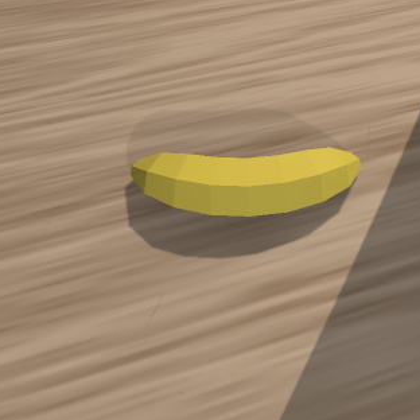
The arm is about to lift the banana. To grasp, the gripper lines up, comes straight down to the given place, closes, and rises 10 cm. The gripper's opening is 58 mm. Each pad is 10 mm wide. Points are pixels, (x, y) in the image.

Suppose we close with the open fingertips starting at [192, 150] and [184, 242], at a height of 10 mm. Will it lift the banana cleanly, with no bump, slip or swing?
Yes.
